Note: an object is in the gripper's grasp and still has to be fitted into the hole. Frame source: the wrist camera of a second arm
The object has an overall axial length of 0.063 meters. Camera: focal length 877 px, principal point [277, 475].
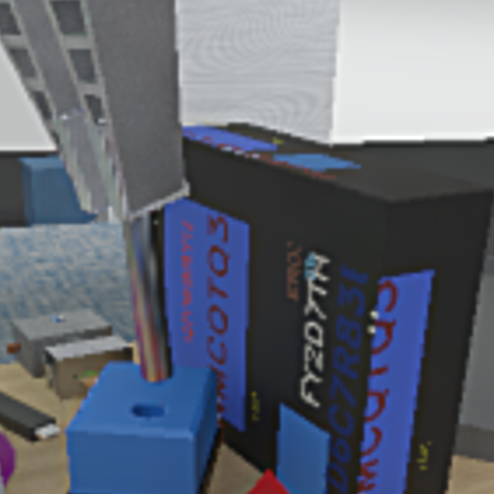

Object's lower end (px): [158, 379]
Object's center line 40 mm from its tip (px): [141, 241]
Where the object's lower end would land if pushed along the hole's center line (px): [159, 409]
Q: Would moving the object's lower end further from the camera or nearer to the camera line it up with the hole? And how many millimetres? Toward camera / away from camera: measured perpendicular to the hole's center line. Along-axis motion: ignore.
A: Hard to tell from this view: somewhere between 2 mm nearer and 8 mm further. A closer look or another angle would help.
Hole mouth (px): [148, 409]
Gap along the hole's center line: 9 mm
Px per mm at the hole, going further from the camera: 1.5
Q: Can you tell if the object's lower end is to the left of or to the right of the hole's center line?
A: Right
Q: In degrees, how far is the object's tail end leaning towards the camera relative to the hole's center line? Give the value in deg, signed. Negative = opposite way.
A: -1
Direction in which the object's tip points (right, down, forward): [0.05, 0.87, 0.48]
